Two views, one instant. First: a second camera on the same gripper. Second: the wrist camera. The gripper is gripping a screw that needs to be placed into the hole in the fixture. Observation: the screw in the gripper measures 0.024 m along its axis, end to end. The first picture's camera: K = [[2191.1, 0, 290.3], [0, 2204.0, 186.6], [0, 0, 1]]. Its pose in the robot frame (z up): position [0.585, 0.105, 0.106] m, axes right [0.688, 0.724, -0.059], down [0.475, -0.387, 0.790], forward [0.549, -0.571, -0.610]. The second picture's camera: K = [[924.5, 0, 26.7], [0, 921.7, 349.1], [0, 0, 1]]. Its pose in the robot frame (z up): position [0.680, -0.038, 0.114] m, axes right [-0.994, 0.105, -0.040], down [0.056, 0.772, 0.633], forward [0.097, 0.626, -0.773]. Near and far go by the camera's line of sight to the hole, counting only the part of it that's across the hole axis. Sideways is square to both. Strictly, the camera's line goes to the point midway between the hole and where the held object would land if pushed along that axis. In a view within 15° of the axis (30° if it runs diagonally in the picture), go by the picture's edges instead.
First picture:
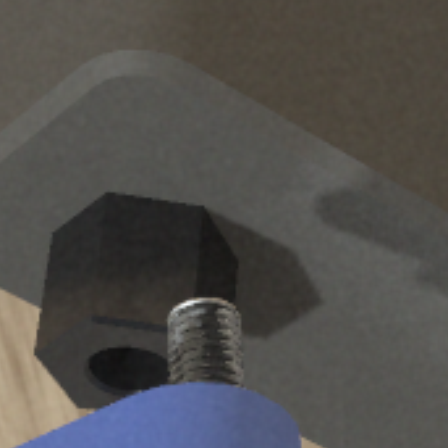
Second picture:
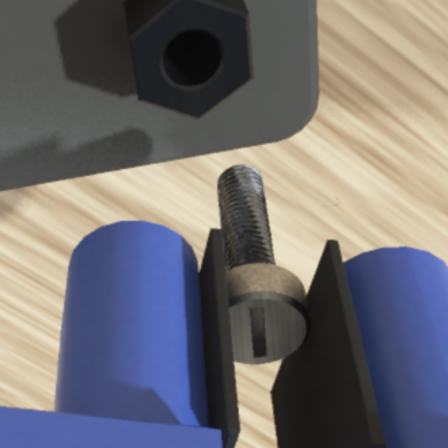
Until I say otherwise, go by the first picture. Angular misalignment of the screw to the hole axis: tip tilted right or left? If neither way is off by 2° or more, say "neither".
Left
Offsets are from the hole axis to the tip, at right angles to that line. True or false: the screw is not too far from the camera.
True
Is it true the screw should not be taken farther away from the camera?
No
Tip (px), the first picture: (204, 317)
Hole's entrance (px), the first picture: (130, 373)
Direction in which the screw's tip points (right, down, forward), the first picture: [-0.06, -0.77, 0.64]
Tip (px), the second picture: (239, 182)
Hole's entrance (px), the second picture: (192, 60)
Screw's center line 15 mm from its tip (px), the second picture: (250, 271)
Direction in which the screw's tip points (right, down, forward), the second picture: [0.09, -0.71, 0.69]
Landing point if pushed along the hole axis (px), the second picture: (235, 167)
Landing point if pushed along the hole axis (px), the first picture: (208, 276)
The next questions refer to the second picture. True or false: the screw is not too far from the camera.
False
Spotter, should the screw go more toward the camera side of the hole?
Yes
